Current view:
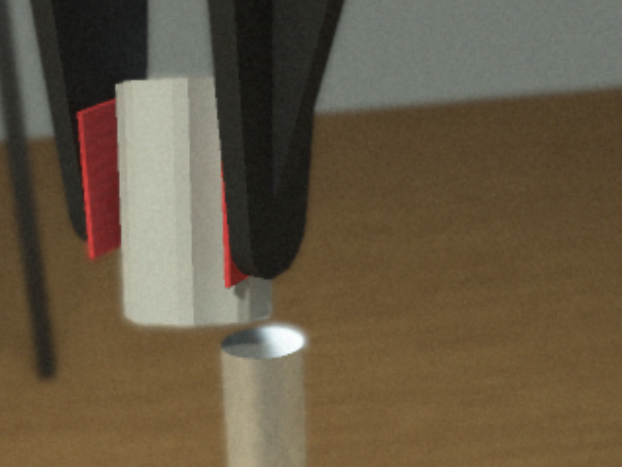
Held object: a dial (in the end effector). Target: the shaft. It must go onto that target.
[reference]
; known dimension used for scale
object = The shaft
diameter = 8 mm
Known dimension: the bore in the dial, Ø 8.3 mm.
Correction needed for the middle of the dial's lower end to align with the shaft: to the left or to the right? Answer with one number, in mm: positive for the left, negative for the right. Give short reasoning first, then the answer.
Lower end at [198, 318], shaft at [261, 342]
Gap along the axis ≈ 1.9 mm
Pushed straight on, it lands at [199, 336]
Its miss has a component of 61.8 px to the left
Scale that way ≈ 10.29 px/mm
Offset = 61.8 / 10.29 = 6.0 mm
=> -6.0

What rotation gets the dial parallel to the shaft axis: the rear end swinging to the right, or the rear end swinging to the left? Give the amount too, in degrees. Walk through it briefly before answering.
Lower end at [198, 318]
20 mm back along its center line: [193, 105]
If it were straight, that would be at [182, 111]
The difference has a component of 9.6 px to the right
At about 10.87 px/mm, that's 9.6 / 10.87 = 0.9 mm
Its rear end leans asin(0.9 / 20) = 3° that way, so its lower end points to the left
=> Left, 3°

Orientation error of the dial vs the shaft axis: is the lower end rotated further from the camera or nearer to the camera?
Nearer

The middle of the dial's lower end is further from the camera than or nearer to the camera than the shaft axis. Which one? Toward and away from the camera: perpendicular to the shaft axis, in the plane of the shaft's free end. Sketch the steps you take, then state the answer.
Lower end at [198, 318], shaft at [261, 342]
Gap along the axis ≈ 1.9 mm
Pushed straight on, it lands at [199, 336]
Its miss has a component of 10.7 px further from the camera
Scale that way ≈ 3.92 px/mm
Offset = 10.7 / 3.92 = 2.7 mm
=> Further
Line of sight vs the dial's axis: 83°
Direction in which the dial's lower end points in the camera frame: [0.03, 0.97, 0.24]
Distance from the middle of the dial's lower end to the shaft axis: 6.6 mm
